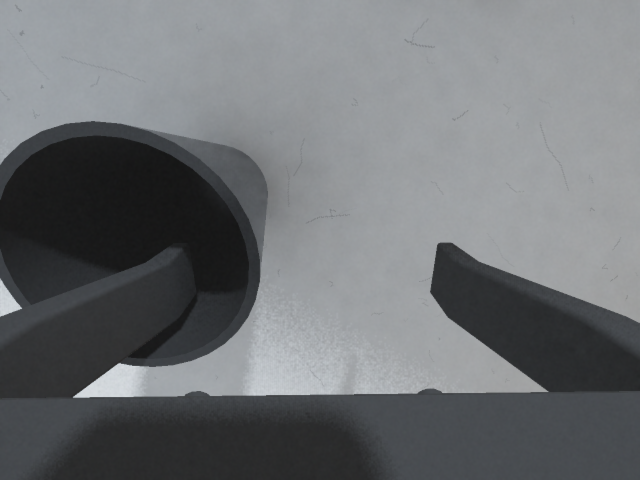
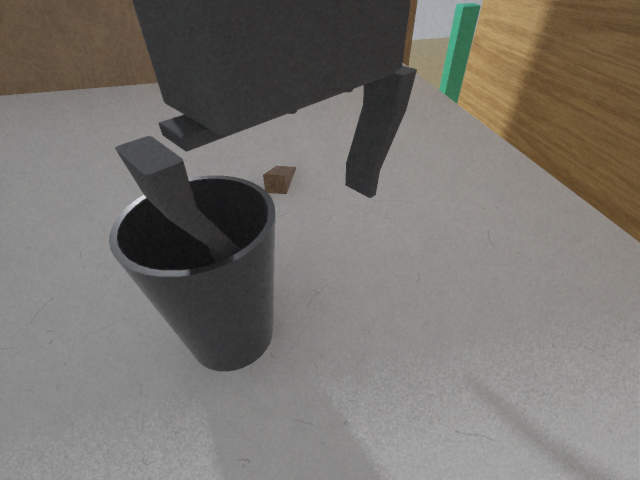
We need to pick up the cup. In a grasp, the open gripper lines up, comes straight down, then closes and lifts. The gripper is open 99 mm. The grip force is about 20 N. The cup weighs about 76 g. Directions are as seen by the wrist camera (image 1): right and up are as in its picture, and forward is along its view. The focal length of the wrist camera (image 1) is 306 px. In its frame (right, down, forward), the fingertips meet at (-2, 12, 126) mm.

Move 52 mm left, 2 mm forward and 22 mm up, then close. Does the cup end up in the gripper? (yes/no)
yes
